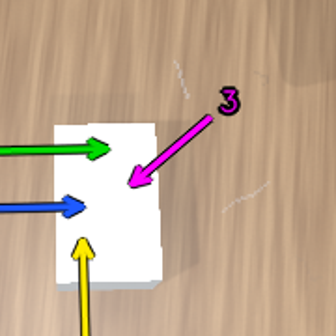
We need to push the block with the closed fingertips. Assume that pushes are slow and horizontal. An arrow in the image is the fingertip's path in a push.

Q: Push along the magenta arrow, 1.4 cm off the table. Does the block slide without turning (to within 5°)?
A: No.
